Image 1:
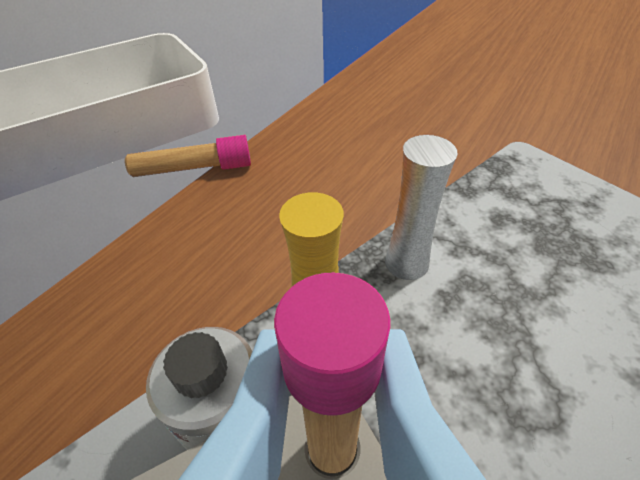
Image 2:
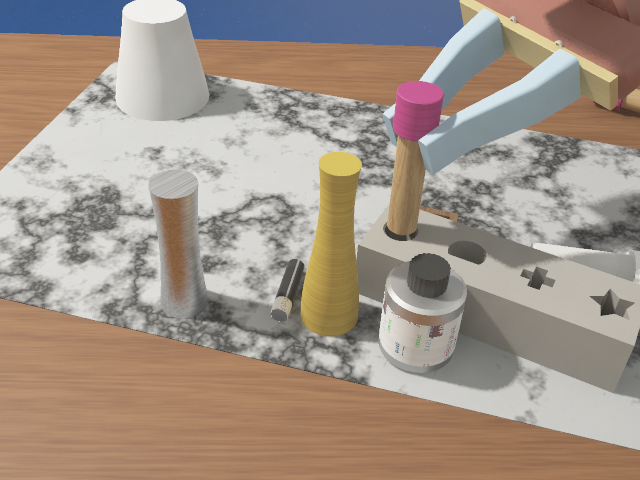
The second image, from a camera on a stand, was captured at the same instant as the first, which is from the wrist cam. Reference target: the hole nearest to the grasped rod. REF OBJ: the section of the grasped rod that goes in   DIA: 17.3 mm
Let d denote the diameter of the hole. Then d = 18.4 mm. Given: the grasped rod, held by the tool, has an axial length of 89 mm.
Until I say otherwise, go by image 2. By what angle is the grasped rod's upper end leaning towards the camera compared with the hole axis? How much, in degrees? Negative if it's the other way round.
-0.2
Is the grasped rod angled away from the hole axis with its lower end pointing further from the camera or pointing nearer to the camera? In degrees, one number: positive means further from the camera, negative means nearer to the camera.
-0.2
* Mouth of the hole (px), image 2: (400, 229)
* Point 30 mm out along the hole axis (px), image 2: (406, 188)
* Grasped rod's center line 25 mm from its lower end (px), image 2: (406, 193)
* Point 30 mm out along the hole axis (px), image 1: (332, 419)
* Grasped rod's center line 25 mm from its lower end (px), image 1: (332, 424)
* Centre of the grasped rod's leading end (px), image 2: (401, 228)
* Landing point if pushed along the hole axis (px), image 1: (332, 448)
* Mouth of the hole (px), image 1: (332, 447)
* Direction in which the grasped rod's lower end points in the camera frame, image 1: [0.00, 0.67, 0.74]
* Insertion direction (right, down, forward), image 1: [0.00, 0.67, 0.74]
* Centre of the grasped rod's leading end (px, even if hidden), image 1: (332, 448)
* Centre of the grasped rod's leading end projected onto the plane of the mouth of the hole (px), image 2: (401, 229)
